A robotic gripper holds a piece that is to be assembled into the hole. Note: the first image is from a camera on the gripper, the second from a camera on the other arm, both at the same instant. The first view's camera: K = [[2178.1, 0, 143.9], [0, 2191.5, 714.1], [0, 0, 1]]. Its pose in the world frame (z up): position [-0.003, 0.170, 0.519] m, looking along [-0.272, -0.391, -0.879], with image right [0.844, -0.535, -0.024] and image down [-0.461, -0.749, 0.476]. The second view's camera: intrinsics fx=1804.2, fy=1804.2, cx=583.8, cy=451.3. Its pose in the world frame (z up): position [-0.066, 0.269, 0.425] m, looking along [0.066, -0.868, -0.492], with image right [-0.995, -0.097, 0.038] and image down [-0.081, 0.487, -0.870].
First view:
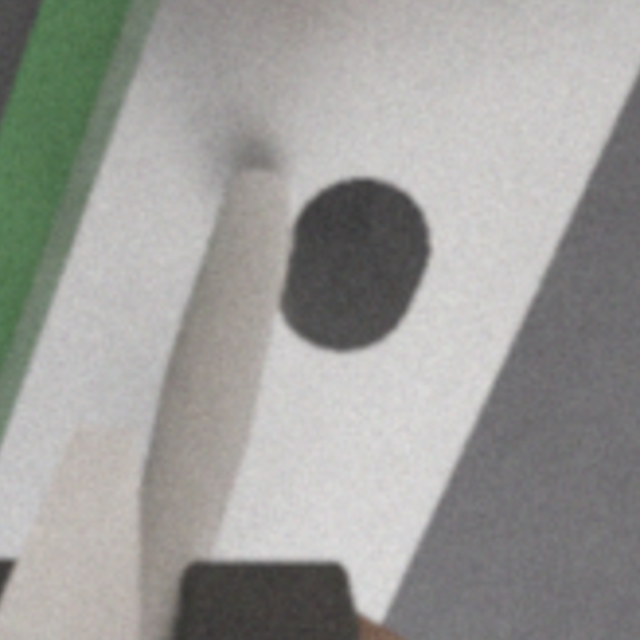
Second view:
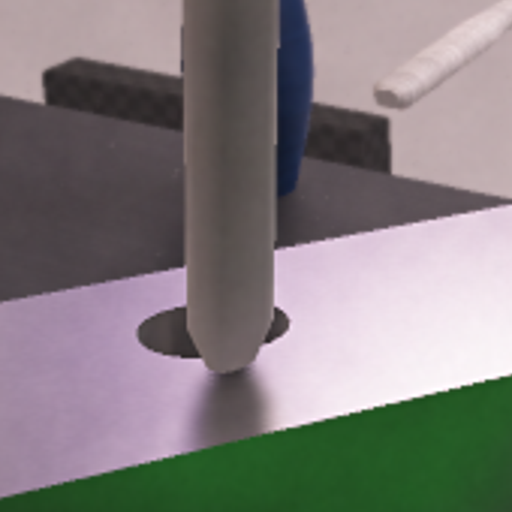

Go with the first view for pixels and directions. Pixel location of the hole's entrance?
(352, 266)

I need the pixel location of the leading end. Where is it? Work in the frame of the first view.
(260, 210)

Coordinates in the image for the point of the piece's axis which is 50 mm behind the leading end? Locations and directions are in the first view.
(198, 439)

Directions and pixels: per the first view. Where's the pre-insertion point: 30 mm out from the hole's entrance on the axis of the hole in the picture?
(379, 399)

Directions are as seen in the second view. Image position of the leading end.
(230, 360)

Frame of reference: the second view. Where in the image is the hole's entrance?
(213, 327)

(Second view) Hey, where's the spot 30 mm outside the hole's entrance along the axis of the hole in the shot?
(191, 11)

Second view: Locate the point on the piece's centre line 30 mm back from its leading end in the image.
(230, 41)

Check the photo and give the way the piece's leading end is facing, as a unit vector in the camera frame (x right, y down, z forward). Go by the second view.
[-0.11, 0.83, 0.55]

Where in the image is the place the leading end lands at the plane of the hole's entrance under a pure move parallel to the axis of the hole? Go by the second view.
(231, 367)

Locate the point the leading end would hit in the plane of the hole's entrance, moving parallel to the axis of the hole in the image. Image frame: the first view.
(260, 208)

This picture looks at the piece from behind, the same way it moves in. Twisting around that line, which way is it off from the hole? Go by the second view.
Counterclockwise.

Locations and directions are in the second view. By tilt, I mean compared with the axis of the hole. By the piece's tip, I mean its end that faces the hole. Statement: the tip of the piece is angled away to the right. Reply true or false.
false

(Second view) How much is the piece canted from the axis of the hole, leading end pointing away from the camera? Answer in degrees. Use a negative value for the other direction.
+4

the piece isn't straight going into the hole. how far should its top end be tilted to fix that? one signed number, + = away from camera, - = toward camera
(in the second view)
+4°

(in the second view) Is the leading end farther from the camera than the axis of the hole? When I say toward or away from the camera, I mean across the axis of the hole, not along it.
no

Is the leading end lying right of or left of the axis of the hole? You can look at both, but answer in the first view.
left

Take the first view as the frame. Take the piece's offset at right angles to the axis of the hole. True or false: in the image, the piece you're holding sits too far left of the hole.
True
